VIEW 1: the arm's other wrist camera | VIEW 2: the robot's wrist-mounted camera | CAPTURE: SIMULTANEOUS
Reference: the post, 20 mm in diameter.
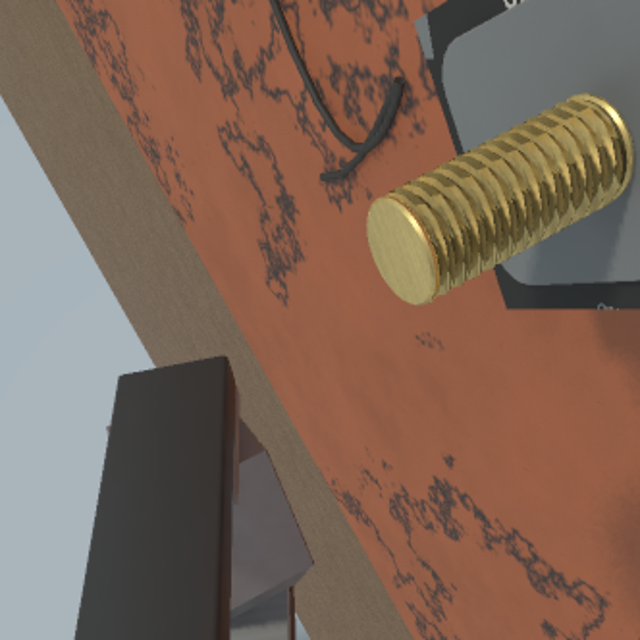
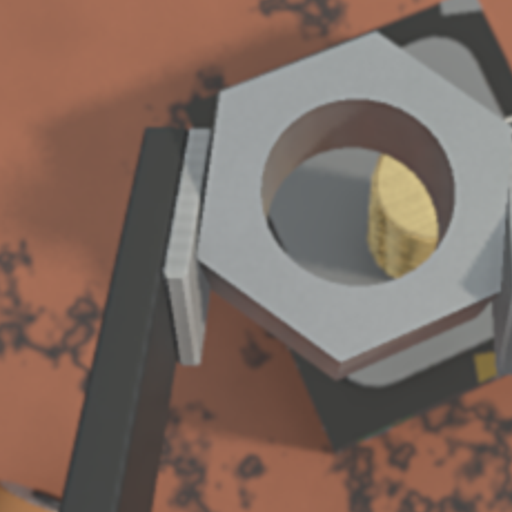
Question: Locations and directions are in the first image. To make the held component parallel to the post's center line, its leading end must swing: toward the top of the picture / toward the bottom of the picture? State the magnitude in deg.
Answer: 2 degrees up

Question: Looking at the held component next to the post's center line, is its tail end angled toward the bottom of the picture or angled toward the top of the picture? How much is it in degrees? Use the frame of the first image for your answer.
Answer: 2 degrees up

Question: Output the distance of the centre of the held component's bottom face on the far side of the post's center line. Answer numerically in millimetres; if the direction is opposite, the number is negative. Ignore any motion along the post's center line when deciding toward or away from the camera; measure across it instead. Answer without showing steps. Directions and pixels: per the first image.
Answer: -5.3

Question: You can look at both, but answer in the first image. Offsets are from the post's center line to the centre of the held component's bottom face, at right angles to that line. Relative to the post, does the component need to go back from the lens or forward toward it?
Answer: Back from the lens, 5.3 mm.

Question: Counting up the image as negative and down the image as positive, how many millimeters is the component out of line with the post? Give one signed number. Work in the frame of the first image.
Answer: +21.4 mm

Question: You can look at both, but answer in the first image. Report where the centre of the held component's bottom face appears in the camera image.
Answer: (255, 485)

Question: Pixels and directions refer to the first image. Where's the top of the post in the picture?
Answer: (397, 254)

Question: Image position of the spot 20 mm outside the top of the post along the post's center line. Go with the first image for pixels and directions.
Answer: (298, 307)

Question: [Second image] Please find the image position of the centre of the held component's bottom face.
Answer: (352, 229)

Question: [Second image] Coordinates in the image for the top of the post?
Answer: (433, 181)

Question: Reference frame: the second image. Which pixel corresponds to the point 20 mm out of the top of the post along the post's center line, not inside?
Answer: (444, 145)

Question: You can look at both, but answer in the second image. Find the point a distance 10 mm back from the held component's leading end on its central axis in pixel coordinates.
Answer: (356, 207)

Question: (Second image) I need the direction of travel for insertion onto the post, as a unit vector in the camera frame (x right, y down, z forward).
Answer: [-0.06, 0.21, 0.98]

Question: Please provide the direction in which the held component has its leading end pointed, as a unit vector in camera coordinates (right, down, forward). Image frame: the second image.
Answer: [-0.09, 0.24, 0.97]

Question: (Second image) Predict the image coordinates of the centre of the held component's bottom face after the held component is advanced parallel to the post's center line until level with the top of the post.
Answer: (350, 287)

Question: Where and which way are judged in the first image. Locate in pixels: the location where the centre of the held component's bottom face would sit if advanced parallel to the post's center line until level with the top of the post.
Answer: (469, 362)
